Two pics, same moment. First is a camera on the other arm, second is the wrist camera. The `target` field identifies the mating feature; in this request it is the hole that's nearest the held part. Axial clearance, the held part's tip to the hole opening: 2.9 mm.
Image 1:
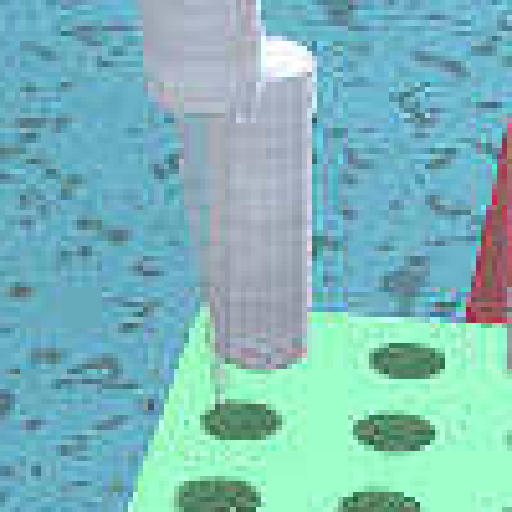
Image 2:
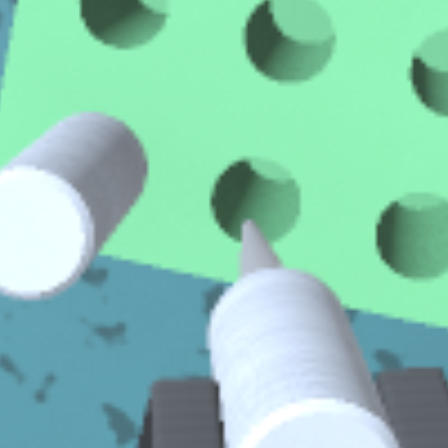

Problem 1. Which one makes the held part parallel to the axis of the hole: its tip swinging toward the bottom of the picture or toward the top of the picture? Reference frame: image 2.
Down

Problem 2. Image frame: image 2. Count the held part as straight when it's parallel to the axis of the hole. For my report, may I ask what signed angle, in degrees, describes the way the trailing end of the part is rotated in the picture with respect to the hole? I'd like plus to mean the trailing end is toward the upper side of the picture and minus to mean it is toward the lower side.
-2°

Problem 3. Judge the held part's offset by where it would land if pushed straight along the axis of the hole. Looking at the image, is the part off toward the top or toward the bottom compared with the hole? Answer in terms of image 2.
It's off toward the bottom of the image.

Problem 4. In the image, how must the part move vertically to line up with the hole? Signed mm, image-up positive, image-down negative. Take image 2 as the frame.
+3.0 mm

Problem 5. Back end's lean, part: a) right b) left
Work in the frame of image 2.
a

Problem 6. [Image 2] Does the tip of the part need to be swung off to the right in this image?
Yes.

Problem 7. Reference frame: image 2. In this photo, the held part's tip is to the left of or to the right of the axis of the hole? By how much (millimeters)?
Left, 0.7 mm
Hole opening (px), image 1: [240, 421]
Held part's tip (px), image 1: [220, 402]
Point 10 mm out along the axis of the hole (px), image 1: [239, 362]
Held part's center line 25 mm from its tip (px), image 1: [213, 263]
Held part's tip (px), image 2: [249, 226]
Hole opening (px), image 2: [256, 201]
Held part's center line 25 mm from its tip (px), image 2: [261, 271]
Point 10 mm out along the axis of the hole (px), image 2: [250, 215]
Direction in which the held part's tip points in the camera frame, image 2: [-0.03, -0.10, 0.99]
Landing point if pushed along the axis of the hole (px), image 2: [251, 222]
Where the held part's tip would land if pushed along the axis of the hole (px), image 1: [221, 419]

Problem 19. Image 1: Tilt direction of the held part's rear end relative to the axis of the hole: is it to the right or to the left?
Left

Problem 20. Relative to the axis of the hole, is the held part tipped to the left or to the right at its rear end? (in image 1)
Left

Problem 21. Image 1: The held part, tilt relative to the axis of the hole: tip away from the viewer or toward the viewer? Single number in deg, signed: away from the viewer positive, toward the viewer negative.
+9

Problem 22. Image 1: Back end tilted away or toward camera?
toward
